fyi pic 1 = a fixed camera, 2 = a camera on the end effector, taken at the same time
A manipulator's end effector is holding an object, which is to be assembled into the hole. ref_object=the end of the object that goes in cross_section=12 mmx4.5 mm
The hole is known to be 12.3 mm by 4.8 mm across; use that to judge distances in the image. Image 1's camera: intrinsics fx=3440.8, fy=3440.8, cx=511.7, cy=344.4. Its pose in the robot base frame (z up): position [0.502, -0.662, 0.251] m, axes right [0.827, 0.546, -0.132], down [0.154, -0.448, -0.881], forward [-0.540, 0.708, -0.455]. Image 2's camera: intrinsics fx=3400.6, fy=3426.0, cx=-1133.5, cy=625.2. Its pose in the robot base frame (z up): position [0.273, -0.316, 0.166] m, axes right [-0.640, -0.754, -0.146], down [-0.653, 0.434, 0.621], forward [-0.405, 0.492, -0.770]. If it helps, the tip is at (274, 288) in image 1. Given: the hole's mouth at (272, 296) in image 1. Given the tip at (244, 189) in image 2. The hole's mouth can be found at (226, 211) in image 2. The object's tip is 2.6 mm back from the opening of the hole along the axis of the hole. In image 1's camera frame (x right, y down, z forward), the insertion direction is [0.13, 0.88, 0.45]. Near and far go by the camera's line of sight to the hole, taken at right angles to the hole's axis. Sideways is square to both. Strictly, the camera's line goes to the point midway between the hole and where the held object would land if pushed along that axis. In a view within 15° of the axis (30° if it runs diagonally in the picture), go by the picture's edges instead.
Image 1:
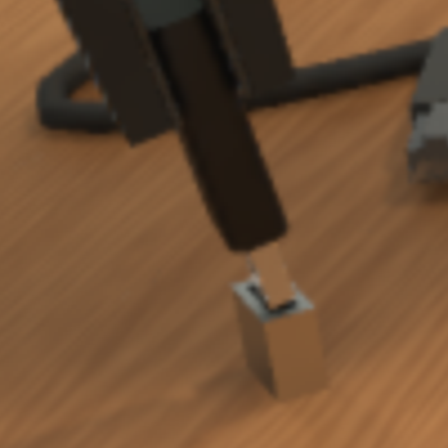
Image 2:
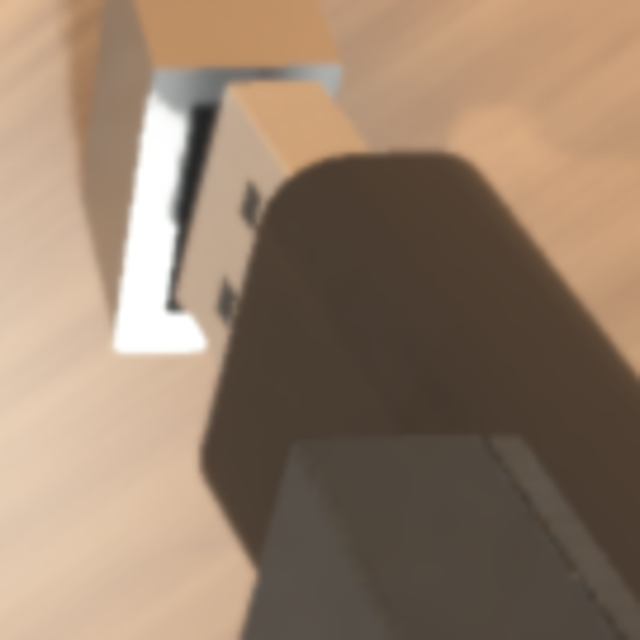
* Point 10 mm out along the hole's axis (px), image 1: (262, 239)
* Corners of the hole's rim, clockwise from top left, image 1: (246, 286), (274, 278), (299, 306), (271, 315)
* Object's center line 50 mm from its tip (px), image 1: (168, 12)
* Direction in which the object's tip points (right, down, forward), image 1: [0.28, 0.82, 0.50]
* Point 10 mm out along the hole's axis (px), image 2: (260, 323)
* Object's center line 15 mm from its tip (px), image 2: (359, 362)
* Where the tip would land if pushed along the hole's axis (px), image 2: (236, 162)
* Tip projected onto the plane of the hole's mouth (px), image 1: (277, 303)
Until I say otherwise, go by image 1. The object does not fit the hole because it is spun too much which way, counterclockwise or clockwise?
clockwise
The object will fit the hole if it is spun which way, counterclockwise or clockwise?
counterclockwise
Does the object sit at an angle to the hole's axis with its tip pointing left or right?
Right
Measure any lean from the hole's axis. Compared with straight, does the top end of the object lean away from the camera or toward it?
toward
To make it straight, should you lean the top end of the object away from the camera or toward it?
away
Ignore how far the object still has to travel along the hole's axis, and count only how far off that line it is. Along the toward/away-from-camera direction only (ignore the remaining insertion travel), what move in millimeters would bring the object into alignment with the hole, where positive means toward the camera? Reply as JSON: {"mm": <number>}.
{"mm": -2.7}
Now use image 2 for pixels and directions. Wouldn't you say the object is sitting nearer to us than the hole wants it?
Yes
